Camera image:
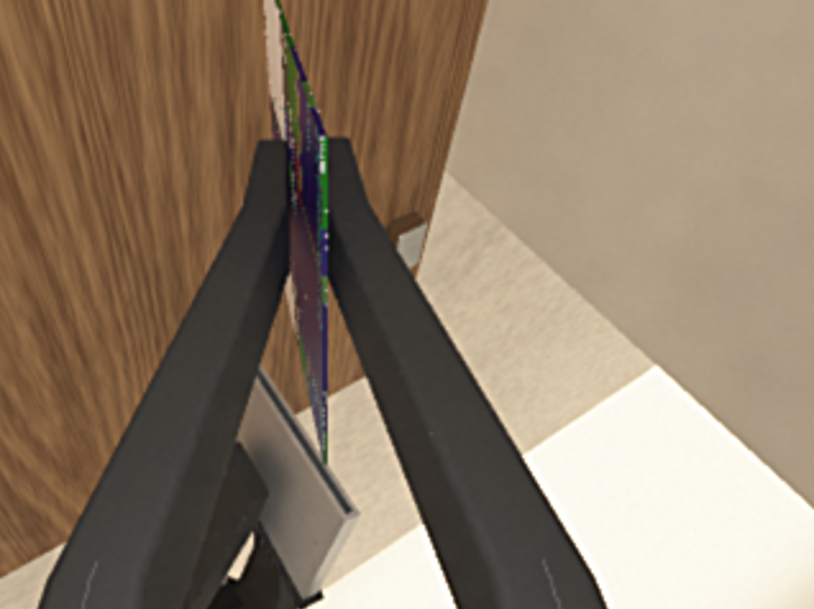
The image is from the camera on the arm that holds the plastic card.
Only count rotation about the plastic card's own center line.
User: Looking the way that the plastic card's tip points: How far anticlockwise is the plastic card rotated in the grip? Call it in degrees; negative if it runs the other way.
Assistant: 10
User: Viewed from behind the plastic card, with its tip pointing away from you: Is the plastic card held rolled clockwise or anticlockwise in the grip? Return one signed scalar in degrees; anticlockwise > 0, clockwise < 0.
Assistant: 10
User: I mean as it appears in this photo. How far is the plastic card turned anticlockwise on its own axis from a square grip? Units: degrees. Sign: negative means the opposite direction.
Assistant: 10
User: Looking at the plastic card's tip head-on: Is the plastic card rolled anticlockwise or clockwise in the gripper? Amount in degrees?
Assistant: 10° clockwise
